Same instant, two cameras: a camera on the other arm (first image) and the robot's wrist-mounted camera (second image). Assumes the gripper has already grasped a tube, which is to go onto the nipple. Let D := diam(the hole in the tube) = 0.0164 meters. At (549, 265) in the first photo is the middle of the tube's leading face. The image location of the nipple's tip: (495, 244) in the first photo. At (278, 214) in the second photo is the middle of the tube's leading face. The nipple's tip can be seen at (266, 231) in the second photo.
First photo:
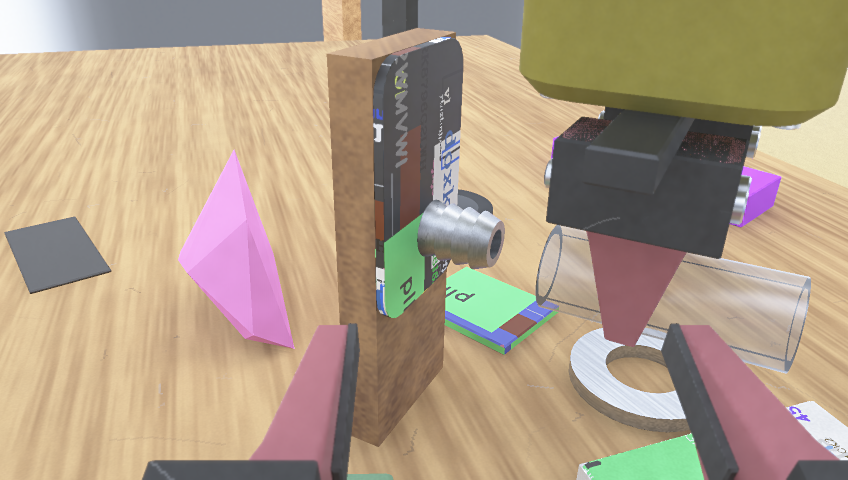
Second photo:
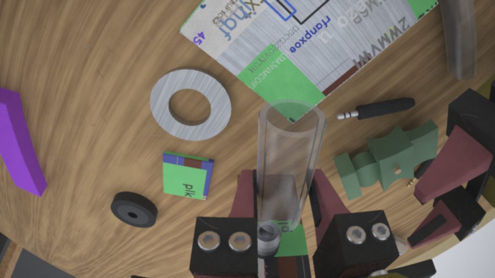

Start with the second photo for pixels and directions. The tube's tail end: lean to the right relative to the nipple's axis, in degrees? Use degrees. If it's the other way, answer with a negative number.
0

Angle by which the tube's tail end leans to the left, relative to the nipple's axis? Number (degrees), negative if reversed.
0

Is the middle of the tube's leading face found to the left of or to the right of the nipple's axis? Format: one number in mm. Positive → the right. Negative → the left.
4

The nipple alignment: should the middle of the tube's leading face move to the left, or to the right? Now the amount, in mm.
4 mm left
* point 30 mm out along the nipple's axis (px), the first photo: (610, 272)
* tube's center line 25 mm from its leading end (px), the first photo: (654, 290)
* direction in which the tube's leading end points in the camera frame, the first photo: [-0.89, -0.22, 0.41]
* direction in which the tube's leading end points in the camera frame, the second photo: [0.00, 0.77, 0.63]
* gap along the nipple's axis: 16 mm
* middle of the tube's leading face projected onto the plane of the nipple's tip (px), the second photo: (275, 231)
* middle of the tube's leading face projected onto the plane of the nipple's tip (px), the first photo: (489, 250)

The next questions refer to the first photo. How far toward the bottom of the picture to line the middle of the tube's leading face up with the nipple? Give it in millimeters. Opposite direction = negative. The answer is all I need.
-2

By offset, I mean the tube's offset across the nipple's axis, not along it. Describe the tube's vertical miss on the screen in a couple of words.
Too far down
